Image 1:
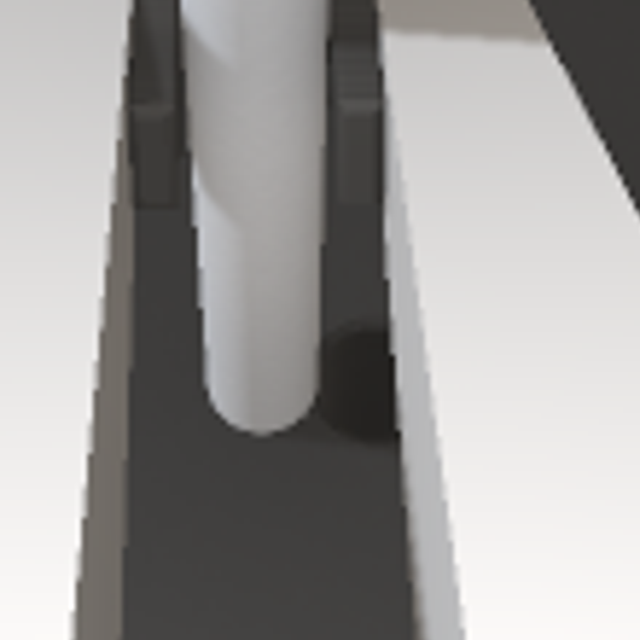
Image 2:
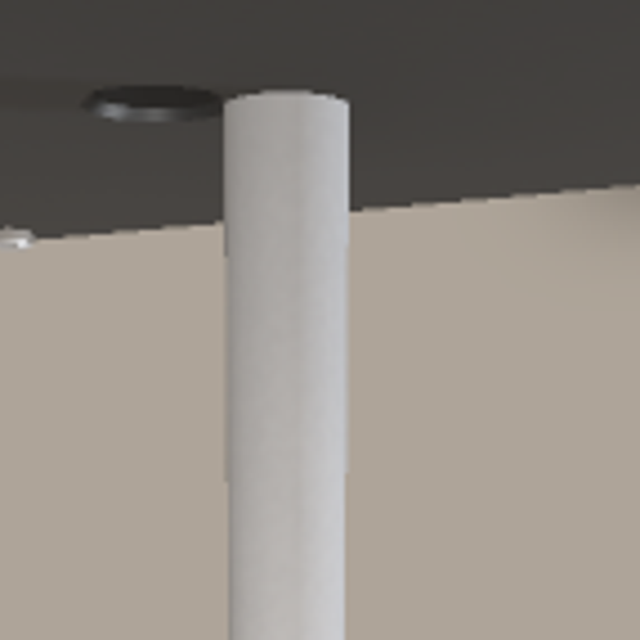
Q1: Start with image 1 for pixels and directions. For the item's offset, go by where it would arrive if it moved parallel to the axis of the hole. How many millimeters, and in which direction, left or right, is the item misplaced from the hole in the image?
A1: 8 mm, left

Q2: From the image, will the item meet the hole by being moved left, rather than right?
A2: No

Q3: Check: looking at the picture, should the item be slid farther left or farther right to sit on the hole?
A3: Farther right
